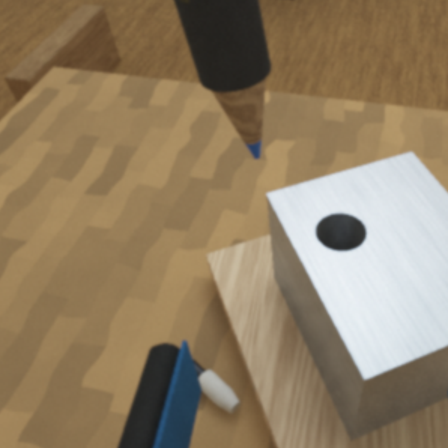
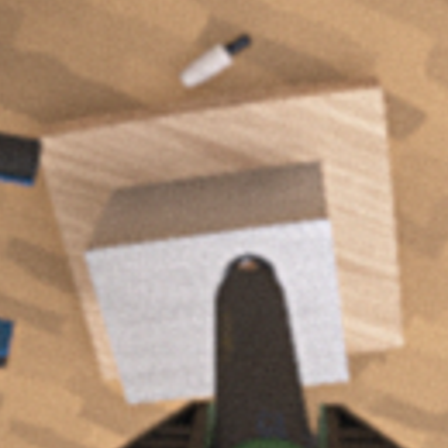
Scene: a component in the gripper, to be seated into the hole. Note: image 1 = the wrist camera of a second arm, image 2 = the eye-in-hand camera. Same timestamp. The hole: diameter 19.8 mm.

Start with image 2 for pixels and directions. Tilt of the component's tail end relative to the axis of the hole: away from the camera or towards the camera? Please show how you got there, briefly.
If it were straight, the component would be seen about 28° from end-on
It's seen about 21° from end-on
Its tail end leans 28 - 21 = 7° towards the camera, so its leading end points away from the camera
Answer: Towards

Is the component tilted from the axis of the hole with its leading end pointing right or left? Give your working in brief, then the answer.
Leading end at (246, 261)
50 mm back along its center line: (253, 339)
If it were straight, that would be at (240, 360)
The difference has a component of 12.0 px right
At about 4.23 px/mm, that's 12.0 / 4.23 = 2.8 mm
Its tail end leans asin(2.8 / 50) = 3° that way, so its leading end points left
Answer: Left

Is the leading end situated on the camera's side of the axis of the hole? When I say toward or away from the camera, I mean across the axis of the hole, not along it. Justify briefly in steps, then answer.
Image 2: leading end at (246, 261), hole at (250, 278)
Image 1: leading end at (257, 157), hole at (341, 231)
Let g be the gap along the axis, d the offset away from image 2's camera, and s the offset to the right in image 2
s ≈ -1.4 mm
In image 2 it looks -4.8 mm out along the axis: 0.49 g + 0.87 d = -4.8
In image 1 it looks 20.3 mm out along the axis: 0.67 g + 0.22 d + 0.71 s = 20.3
Solving: g = 41.2 mm, d = -28.7 mm
Answer: Yes

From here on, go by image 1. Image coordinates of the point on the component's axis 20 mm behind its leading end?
(242, 97)

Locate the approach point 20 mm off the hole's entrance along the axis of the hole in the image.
(344, 193)

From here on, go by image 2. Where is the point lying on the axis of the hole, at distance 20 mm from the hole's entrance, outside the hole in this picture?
(248, 308)

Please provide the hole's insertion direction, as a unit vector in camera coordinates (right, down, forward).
[0.02, -0.52, 0.85]

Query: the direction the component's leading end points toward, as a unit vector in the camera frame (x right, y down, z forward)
[-0.04, -0.42, 0.91]

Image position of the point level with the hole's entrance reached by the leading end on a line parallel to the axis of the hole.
(250, 204)

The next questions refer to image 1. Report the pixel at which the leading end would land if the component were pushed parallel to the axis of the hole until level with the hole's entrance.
(266, 245)

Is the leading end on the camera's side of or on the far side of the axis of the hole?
Camera's side

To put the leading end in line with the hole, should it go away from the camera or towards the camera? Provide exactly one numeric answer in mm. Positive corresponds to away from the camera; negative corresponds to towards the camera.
6.5
